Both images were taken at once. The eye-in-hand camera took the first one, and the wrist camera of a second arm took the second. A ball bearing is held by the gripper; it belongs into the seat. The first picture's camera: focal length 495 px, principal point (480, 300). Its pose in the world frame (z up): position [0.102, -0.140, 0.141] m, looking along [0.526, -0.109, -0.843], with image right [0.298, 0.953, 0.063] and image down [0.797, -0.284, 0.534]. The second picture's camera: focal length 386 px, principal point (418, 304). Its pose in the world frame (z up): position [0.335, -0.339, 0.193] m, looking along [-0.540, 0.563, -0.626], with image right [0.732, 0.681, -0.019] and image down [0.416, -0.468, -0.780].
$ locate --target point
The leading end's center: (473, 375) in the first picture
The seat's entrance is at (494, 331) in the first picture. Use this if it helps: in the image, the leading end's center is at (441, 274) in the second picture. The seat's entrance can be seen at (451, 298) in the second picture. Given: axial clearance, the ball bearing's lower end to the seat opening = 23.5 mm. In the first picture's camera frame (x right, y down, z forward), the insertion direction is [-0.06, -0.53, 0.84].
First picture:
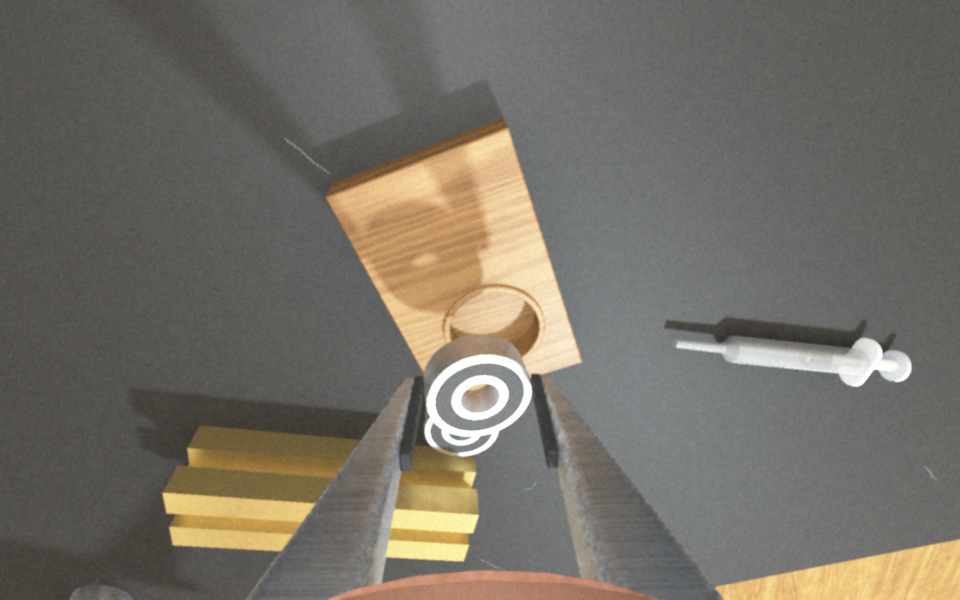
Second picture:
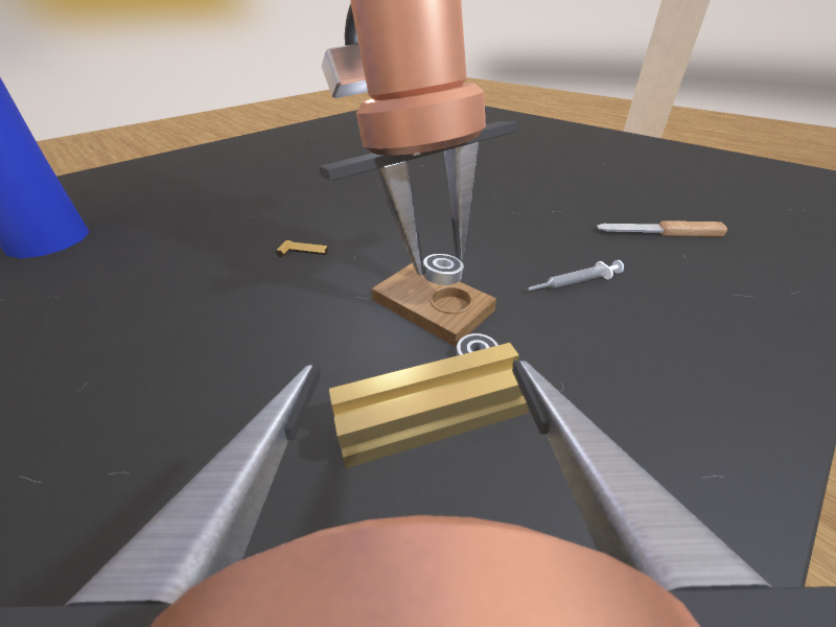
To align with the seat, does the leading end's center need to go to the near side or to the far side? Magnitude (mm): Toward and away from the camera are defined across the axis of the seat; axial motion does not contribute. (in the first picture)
far side, 3.0 mm
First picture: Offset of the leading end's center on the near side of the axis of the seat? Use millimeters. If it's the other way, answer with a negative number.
3.0
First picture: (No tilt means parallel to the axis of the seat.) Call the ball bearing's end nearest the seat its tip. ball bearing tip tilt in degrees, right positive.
-7
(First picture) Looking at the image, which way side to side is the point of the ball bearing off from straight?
Left
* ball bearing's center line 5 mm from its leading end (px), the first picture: (477, 387)
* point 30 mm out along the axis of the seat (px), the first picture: (504, 396)
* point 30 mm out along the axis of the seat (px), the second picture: (453, 265)
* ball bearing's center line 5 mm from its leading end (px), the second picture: (442, 268)
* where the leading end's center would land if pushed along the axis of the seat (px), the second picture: (441, 300)
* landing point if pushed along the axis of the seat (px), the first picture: (470, 326)
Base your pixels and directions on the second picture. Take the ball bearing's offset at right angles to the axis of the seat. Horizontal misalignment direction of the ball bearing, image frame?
left
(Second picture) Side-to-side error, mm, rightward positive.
-7.8 mm
